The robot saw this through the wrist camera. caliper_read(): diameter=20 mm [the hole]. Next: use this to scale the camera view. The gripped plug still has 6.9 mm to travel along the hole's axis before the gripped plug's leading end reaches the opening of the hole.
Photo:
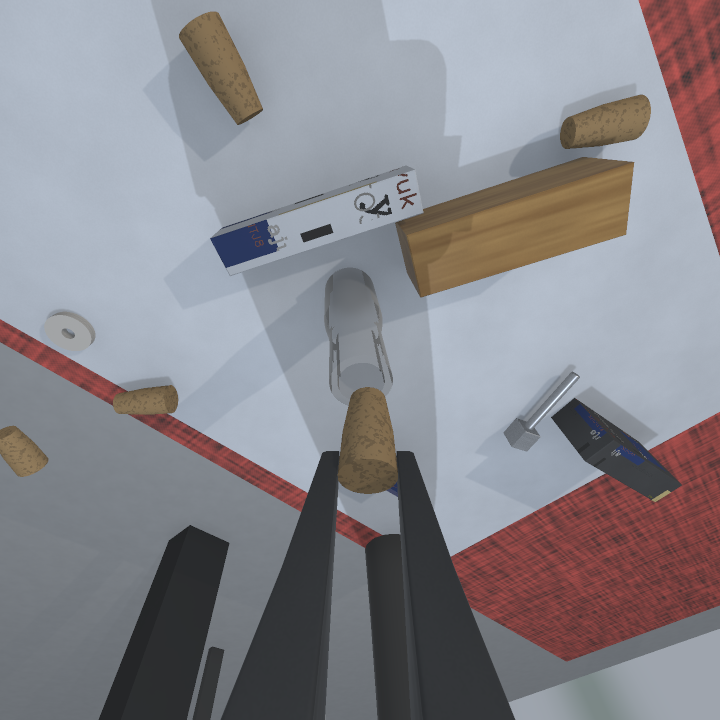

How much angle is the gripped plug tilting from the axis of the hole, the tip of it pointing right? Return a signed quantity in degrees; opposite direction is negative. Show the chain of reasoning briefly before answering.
Tip at (367, 400)
30 mm back along its center line: (367, 462)
If it were straight, that would be at (375, 455)
The difference has a component of 8.8 px left
At about 2.92 px/mm, that's 8.8 / 2.92 = 3.0 mm
Its back end leans asin(3.0 / 30) = 6° that way, so its tip points right
Answer: 6
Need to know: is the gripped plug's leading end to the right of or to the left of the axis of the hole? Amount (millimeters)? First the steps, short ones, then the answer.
Tip at (367, 400), hole at (361, 382)
Gap along the axis ≈ 6.9 mm
Pushed straight in, it lands at (366, 389)
Its miss has a component of 4.1 px right
Scale that way ≈ 2.36 px/mm
Offset = 4.1 / 2.36 = 1.7 mm
Answer: Right, 1.7 mm
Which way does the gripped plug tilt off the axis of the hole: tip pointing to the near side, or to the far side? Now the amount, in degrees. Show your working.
Tip at (367, 400)
30 mm back along its center line: (367, 462)
If it were straight, that would be at (375, 455)
The difference has a component of 5.7 px to the far side
At about 2.01 px/mm, that's 5.7 / 2.01 = 2.8 mm
Its back end leans asin(2.8 / 30) = 5° that way, so its tip points to the near side
Answer: Near side, 5°
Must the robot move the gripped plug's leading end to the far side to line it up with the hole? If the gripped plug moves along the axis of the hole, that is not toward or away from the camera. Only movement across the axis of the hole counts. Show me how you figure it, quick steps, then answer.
Tip at (367, 400), hole at (361, 382)
Gap along the axis ≈ 6.9 mm
Pushed straight in, it lands at (366, 389)
Its miss has a component of 7.8 px to the far side
Scale that way ≈ 1.89 px/mm
Offset = 7.8 / 1.89 = 4.1 mm
Answer: No
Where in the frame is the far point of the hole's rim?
(363, 400)
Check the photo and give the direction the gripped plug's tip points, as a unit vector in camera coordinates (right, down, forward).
[0.00, -0.62, 0.78]
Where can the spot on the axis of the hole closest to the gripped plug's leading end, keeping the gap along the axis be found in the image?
(362, 392)
